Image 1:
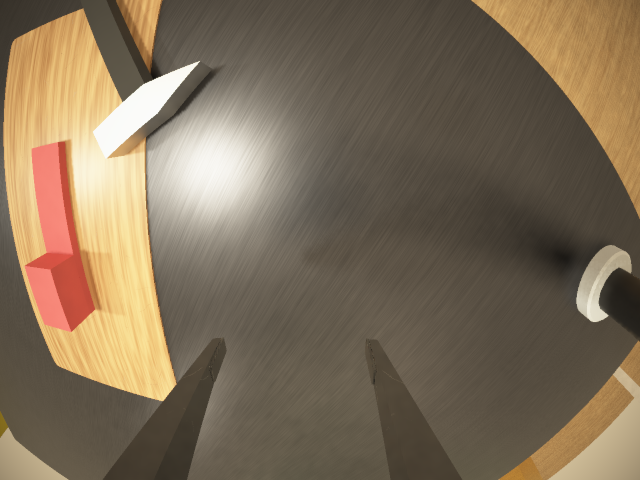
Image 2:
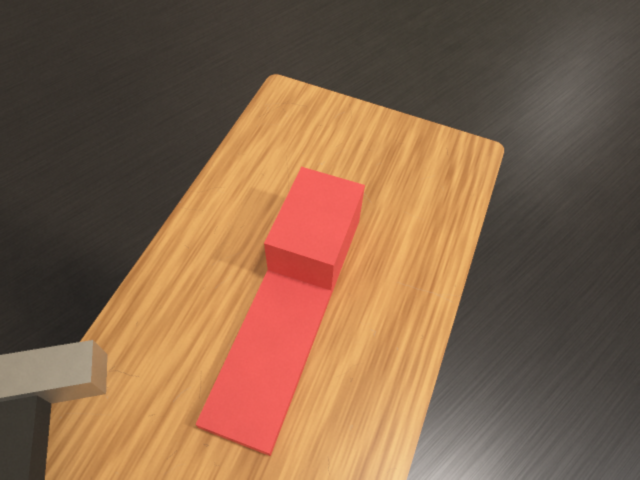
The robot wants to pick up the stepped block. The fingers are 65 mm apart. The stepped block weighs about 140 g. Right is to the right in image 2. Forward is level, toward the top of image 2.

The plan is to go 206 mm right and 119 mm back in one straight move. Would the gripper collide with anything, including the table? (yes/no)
no
